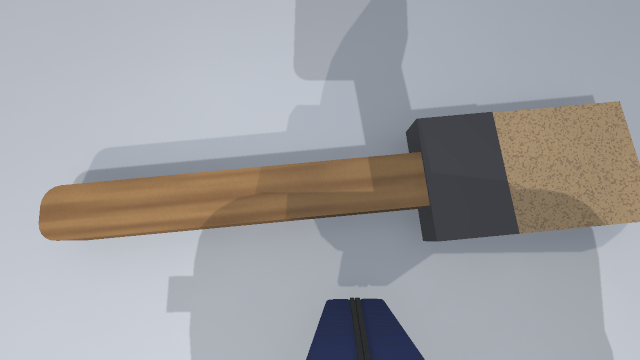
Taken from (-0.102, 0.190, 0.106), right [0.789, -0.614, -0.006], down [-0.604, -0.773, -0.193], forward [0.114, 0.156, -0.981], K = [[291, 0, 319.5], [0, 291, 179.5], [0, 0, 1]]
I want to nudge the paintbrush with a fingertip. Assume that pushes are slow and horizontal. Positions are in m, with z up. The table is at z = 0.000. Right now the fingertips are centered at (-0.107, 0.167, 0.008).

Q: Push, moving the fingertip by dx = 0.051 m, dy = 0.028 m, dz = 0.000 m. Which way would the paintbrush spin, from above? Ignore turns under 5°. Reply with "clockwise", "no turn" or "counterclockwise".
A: no turn

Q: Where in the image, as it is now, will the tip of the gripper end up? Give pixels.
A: (416, 144)
